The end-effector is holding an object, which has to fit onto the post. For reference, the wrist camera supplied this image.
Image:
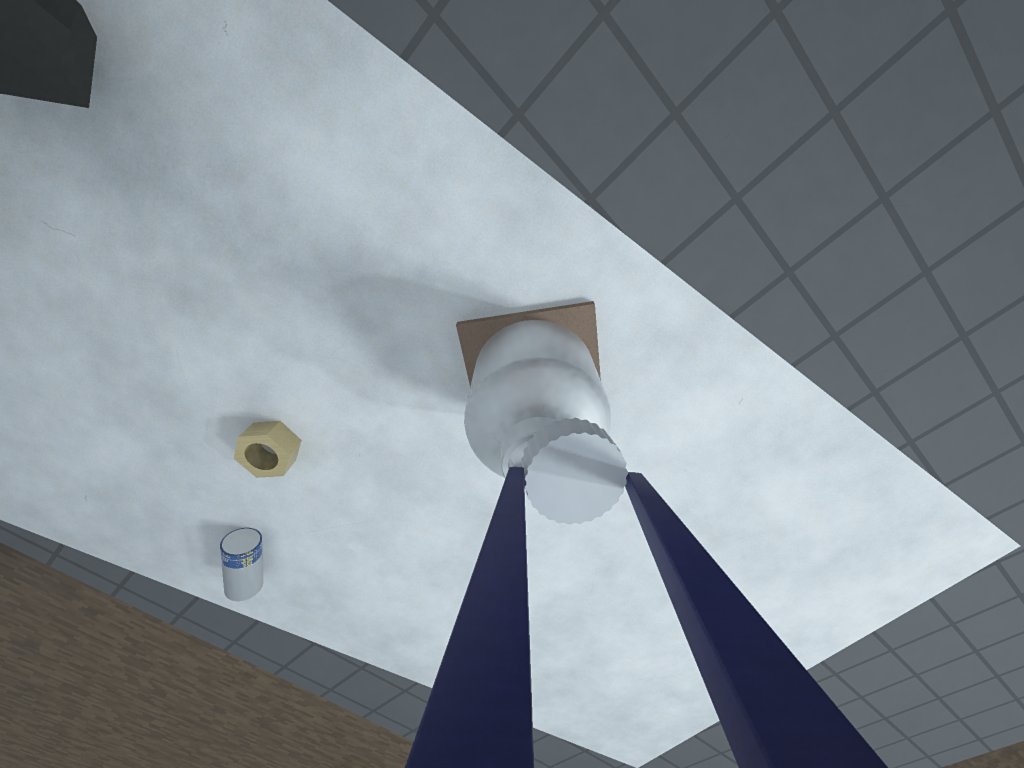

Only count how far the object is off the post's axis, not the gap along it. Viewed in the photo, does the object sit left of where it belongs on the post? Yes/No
No

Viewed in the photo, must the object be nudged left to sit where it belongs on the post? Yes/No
Yes

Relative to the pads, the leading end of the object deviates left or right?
Left

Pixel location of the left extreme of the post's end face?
[502, 470]

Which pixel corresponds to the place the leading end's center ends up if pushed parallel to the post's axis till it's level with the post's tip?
[566, 449]

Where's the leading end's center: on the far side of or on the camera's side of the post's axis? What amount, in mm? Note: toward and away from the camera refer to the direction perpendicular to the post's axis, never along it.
Camera's side, 7.2 mm

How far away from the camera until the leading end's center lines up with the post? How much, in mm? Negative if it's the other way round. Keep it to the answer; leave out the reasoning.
+7.2

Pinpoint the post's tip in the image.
[540, 466]

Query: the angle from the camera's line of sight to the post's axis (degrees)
38 deg

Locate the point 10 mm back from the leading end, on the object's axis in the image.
[574, 475]

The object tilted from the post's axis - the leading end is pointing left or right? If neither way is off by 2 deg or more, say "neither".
Left

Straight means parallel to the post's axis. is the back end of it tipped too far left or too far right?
right

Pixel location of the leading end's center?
[568, 462]

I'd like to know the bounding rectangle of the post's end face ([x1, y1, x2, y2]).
[502, 434, 578, 495]

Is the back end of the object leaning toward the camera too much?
Yes
